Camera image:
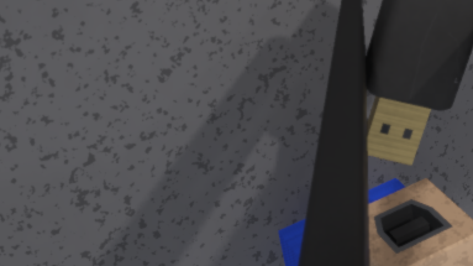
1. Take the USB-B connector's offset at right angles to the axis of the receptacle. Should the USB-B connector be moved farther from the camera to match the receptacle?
No

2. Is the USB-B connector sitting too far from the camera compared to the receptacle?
Yes

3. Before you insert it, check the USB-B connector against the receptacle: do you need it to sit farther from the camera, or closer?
Closer

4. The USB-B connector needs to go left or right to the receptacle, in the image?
Right

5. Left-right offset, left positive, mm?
2.0 mm

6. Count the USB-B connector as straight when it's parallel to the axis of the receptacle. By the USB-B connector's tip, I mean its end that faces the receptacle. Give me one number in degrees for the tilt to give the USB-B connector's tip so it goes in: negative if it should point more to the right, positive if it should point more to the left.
-22°

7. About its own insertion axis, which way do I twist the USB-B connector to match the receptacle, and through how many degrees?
Counterclockwise, through 30 degrees.

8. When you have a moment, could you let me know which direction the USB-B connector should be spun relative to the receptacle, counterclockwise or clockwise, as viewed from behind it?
Counterclockwise
